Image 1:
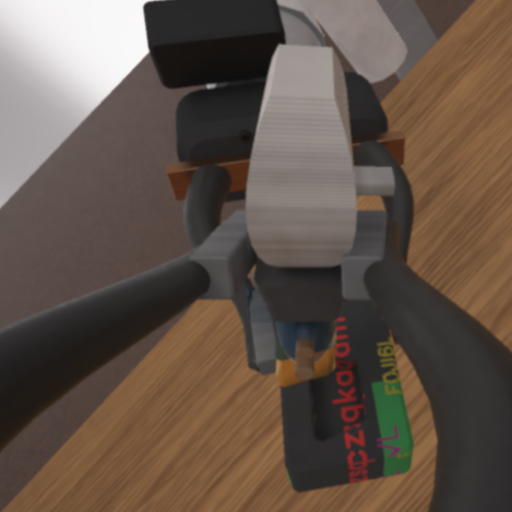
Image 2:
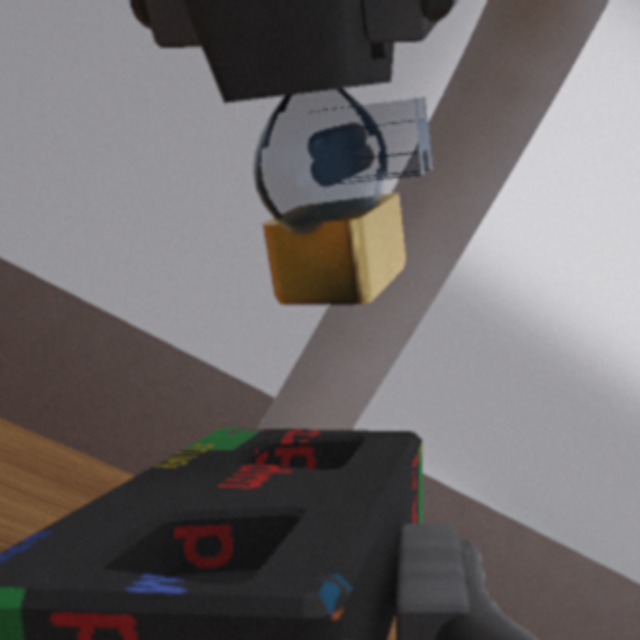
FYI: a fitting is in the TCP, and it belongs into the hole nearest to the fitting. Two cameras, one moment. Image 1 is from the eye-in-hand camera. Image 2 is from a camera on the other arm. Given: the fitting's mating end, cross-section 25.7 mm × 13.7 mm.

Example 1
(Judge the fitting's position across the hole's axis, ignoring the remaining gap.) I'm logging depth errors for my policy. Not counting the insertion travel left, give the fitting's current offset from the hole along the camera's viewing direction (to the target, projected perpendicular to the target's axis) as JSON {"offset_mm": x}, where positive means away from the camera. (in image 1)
{"offset_mm": 2.0}
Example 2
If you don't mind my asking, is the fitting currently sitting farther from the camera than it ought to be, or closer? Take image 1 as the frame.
farther
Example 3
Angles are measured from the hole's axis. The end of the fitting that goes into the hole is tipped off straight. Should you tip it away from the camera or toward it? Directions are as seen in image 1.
away
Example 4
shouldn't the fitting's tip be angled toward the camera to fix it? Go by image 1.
no
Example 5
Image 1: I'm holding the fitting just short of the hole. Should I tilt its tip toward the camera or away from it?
Away from the camera.
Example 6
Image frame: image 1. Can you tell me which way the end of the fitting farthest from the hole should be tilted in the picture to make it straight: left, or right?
Left
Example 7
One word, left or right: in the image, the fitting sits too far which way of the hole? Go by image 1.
left
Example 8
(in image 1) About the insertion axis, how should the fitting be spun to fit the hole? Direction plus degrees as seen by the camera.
CCW 5°
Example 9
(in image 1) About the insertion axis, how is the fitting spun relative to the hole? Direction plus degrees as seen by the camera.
CW 5°
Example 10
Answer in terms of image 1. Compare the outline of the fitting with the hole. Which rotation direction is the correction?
Counterclockwise
